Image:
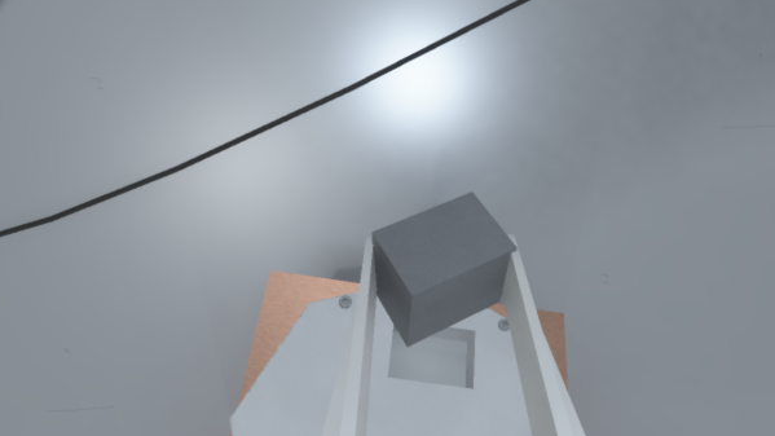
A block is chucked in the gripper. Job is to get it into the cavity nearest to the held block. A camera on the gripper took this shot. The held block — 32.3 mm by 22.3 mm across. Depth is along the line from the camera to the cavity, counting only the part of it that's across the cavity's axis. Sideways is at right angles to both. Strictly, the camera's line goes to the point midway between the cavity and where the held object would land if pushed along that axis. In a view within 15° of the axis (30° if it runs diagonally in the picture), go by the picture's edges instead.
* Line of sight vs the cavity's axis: 20°
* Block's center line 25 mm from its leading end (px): (443, 247)
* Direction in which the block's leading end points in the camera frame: [-0.05, 0.63, 0.77]
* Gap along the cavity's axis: 55.2 mm
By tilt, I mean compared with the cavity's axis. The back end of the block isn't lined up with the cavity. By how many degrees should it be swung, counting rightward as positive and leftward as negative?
+9°
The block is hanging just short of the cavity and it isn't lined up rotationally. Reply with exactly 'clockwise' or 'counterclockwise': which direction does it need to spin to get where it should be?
clockwise
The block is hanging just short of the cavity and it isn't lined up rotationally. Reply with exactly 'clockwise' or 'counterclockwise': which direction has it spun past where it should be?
counterclockwise
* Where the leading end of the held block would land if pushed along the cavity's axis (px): (409, 350)
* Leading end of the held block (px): (435, 295)
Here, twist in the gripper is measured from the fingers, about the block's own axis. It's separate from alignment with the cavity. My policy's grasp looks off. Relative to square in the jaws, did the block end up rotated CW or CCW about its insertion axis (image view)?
CCW
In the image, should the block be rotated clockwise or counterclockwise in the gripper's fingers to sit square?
clockwise
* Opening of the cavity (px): (432, 353)
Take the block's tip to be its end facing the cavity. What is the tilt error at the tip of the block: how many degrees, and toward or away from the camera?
4° toward the camera
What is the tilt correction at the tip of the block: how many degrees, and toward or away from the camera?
4° away from the camera
